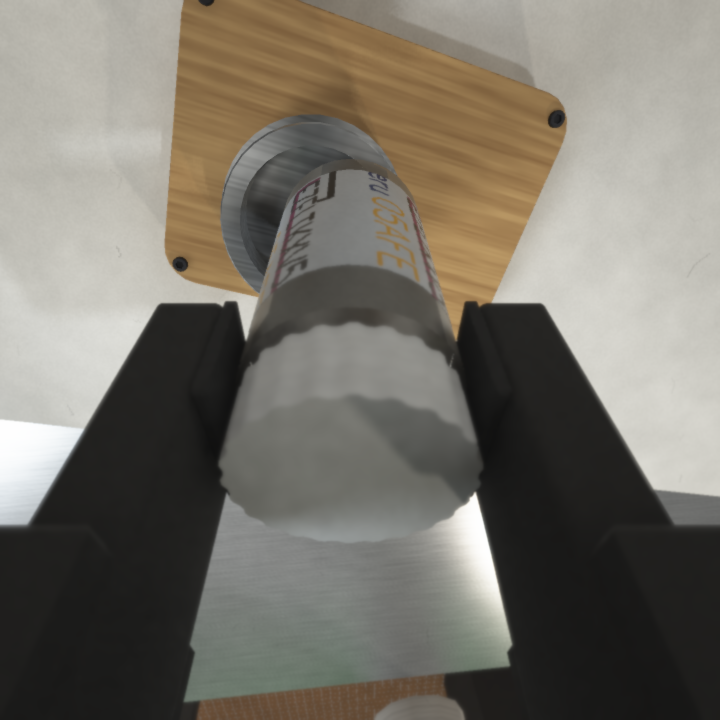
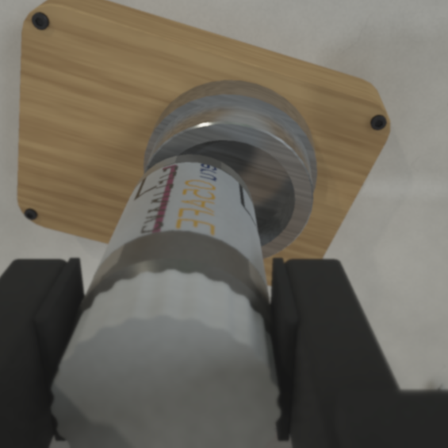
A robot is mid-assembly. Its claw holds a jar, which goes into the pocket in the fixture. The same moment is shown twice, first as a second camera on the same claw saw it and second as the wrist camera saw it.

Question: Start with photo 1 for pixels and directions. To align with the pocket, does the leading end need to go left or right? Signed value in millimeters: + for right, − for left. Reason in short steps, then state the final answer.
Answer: Leading end at (350, 227), pocket at (314, 227)
Gap along the axis ≈ 4.9 mm
Pushed straight in, it lands at (349, 224)
Its miss has a component of 34.6 px right
Scale that way ≈ 3.77 px/mm
Offset = 34.6 / 3.77 = 9.2 mm
Answer: -9.2
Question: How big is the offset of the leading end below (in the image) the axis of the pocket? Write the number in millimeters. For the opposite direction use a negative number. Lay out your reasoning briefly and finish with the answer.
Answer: Leading end at (350, 227), pocket at (314, 227)
Gap along the axis ≈ 4.9 mm
Pushed straight in, it lands at (349, 224)
Its miss has a component of 3.1 px toward the top of the picture
Scale that way ≈ 3.9 px/mm
Offset = 3.1 / 3.9 = 0.8 mm
Answer: -0.8
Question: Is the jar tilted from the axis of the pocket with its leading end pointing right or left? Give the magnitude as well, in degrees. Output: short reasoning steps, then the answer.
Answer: Leading end at (350, 227)
50 mm back along its center line: (350, 357)
If it were straight, that would be at (377, 291)
The difference has a component of 24.2 px left
At about 6.22 px/mm, that's 24.2 / 6.22 = 3.9 mm
Its tail end leans asin(3.9 / 50) = 4° that way, so its leading end points right
Answer: 4° right
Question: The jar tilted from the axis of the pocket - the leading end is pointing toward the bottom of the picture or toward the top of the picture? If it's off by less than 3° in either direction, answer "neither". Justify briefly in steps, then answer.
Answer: Leading end at (350, 227)
50 mm back along its center line: (350, 357)
If it were straight, that would be at (377, 291)
The difference has a component of 68.6 px toward the bottom of the picture
At about 5.76 px/mm, that's 68.6 / 5.76 = 11.9 mm
Its tail end leans asin(11.9 / 50) = 14° that way, so its leading end points toward the top of the picture
Answer: up
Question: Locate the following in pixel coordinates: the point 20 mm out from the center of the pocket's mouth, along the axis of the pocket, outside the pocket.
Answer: (315, 245)
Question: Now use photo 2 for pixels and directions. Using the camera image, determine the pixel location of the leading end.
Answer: (192, 212)
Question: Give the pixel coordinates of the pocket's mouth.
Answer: (226, 201)
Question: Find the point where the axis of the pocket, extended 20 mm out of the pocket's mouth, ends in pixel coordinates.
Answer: (220, 246)
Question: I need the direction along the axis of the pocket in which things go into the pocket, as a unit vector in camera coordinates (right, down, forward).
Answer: [0.08, -0.60, 0.80]
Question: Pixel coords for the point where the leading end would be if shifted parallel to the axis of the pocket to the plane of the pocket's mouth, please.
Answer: (194, 202)
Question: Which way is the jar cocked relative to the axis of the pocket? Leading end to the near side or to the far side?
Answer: far side
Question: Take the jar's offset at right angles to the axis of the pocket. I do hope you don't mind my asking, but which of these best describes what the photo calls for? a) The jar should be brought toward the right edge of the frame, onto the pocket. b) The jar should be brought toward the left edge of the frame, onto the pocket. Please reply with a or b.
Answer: a
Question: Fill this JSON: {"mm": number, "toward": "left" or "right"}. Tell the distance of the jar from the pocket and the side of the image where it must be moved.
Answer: {"mm": 9.0, "toward": "right"}
